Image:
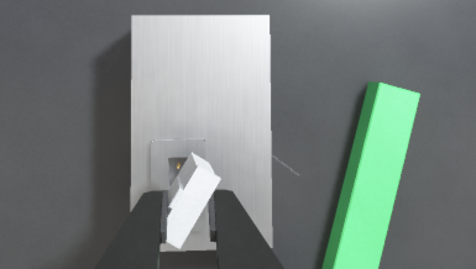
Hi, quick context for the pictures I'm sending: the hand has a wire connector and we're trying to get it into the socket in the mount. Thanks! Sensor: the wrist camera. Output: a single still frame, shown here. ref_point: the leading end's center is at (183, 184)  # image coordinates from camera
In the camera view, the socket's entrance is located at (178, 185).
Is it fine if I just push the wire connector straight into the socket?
No. Swing the wire connector's back end 3° left, pivoting on its leading end. Turn it 32° counterclockwise, as seen from its back end. Shift the wire connector 2.2 mm left and 6.3 mm toward the bottom of the picture. Then guide it straight in.
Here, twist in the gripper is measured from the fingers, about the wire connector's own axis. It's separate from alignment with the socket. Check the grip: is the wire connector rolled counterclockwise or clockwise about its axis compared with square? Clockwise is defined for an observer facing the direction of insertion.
clockwise
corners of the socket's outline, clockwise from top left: (168, 157), (188, 157), (188, 213), (168, 214)
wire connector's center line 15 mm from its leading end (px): (186, 195)
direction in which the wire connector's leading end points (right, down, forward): [-0.13, 0.07, 0.99]
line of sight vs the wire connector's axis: 12°
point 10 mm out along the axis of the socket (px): (177, 191)
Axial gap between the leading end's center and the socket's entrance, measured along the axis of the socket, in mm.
Can't tell exactly when looking along the axis: about 10 to 33 mm. A side view would help.
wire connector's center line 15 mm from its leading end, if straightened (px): (183, 194)
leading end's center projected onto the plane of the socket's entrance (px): (184, 168)
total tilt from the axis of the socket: 3°
